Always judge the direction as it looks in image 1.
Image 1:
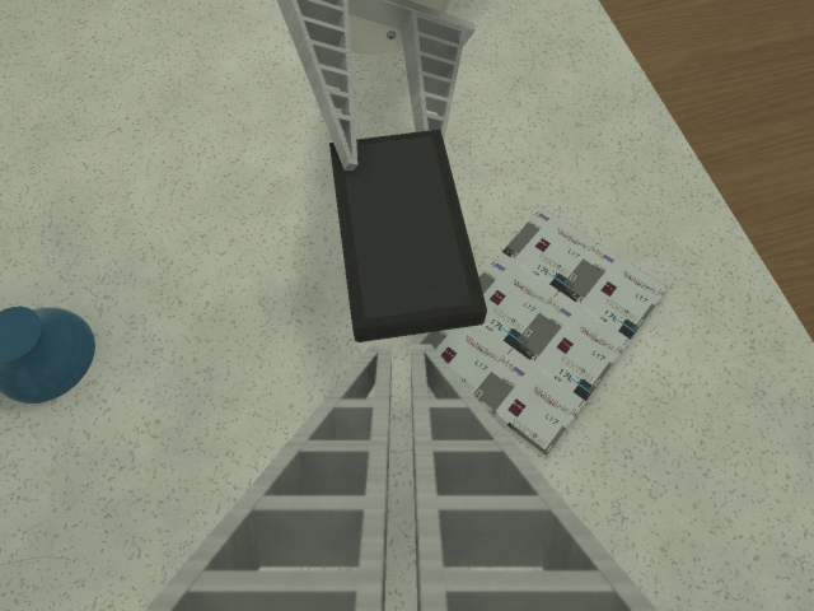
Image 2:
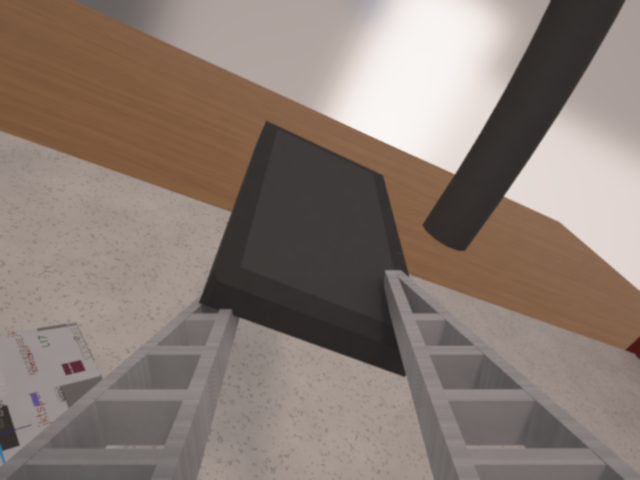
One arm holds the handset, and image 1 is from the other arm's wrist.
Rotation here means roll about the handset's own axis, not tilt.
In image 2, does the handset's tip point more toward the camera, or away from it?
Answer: away
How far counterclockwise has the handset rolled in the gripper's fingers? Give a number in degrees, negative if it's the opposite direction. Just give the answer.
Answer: 26
